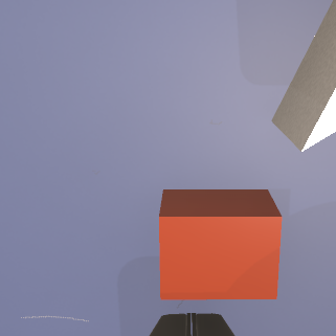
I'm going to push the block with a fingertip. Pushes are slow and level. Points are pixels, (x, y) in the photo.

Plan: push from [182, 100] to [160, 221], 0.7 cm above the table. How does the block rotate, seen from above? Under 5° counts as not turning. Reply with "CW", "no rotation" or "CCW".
CCW
